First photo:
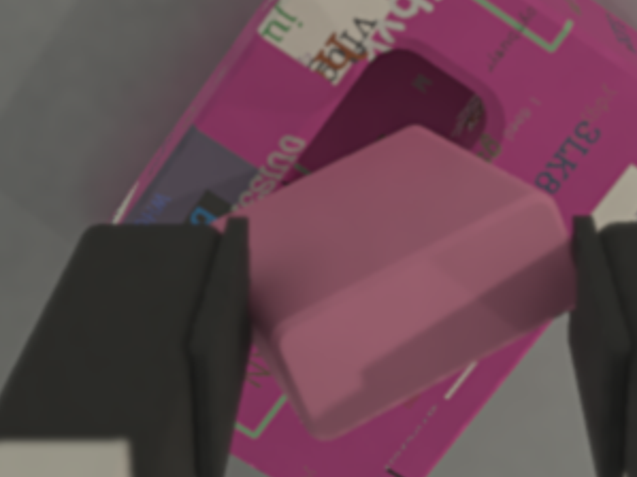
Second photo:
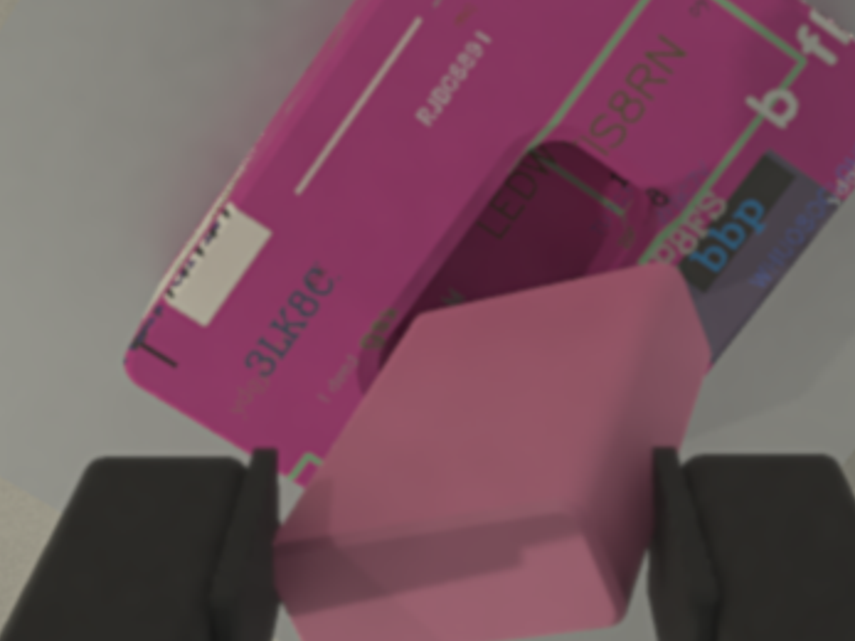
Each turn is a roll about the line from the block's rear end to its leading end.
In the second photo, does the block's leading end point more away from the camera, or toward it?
away
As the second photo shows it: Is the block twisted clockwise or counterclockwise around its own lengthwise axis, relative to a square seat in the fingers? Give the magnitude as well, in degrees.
counterclockwise, 23 deg
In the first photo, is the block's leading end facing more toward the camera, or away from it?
away
